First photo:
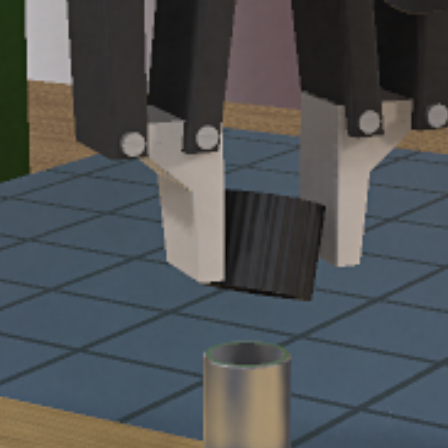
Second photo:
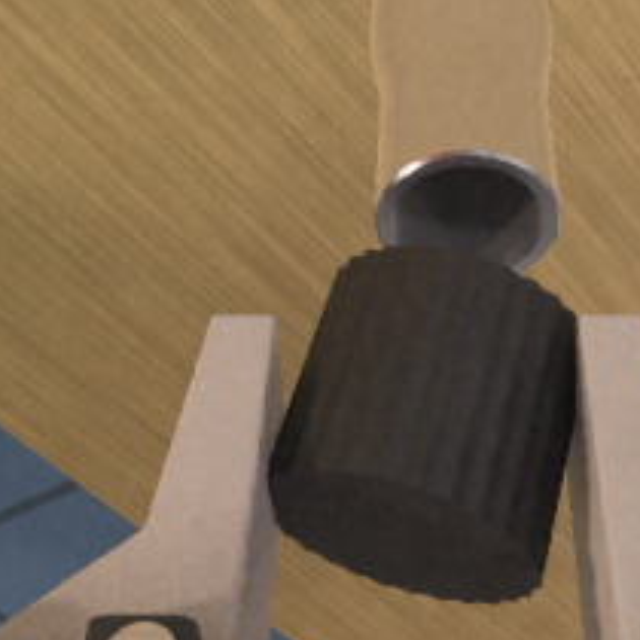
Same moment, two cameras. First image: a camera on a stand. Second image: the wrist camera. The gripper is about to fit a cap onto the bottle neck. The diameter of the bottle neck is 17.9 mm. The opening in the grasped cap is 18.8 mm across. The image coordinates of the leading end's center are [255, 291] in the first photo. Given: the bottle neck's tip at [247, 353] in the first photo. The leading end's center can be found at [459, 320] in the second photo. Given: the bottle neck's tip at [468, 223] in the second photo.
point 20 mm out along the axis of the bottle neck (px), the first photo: [247, 259]
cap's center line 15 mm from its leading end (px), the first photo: [266, 218]
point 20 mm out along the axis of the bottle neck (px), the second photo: [474, 394]
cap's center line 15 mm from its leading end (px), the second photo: [411, 488]
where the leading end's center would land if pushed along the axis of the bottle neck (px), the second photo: [456, 212]
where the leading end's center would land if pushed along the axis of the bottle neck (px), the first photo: [255, 355]
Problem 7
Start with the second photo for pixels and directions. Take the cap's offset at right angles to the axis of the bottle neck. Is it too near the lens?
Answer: Yes
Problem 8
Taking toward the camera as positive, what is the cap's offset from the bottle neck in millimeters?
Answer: 2 mm
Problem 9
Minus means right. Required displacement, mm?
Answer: -1 mm
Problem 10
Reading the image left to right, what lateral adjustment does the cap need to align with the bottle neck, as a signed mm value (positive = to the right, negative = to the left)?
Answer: +1 mm
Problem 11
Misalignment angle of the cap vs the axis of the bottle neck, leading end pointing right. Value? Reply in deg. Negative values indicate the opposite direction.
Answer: 16
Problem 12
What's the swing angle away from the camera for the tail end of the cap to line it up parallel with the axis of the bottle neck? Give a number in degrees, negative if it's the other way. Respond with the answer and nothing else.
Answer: -13
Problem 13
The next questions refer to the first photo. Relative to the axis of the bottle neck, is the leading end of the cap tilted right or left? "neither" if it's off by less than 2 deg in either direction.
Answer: left
